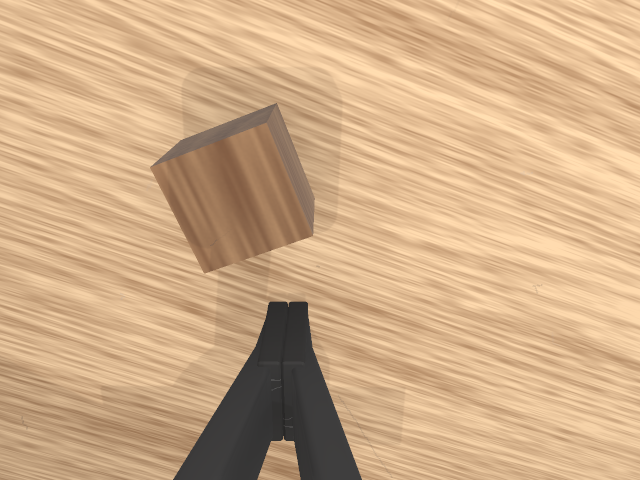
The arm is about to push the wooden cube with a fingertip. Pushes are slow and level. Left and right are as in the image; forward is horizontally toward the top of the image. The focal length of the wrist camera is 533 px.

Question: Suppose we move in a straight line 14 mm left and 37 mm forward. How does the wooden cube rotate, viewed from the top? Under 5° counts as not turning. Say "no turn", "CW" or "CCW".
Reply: CW

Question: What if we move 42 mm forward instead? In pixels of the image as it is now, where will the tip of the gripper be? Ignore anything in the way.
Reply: (285, 208)
